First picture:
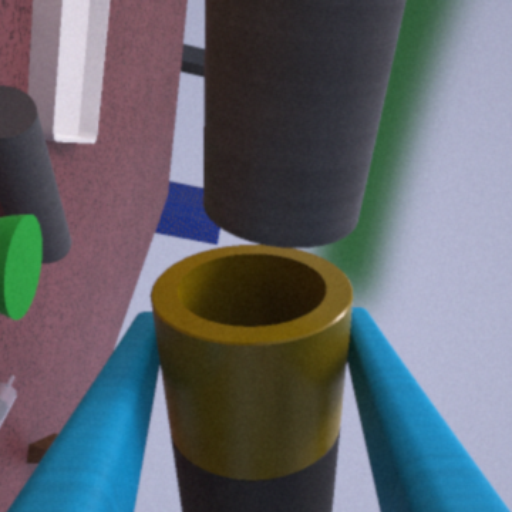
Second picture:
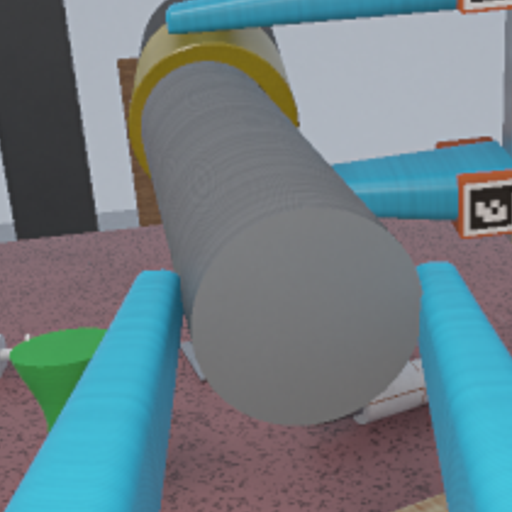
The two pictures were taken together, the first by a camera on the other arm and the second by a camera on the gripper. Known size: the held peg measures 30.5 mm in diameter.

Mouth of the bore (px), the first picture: (252, 286)
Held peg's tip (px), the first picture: (281, 206)
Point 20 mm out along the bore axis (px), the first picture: (250, 194)
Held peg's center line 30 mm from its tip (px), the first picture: (300, 36)
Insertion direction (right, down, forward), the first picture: [-0.01, 0.82, 0.57]
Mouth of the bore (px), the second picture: (214, 128)
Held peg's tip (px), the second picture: (208, 128)
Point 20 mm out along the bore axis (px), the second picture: (216, 157)
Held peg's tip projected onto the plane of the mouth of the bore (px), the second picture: (206, 106)
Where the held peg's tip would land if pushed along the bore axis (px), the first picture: (280, 283)

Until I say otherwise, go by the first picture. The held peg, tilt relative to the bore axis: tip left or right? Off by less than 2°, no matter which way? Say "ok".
Left

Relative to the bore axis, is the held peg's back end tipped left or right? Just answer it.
Right

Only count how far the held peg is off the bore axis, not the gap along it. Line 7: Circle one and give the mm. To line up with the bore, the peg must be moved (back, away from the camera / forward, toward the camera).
Forward, toward the camera, 1.3 mm

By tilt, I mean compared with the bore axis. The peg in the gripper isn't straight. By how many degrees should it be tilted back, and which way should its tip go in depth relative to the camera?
7°, tip toward the camera
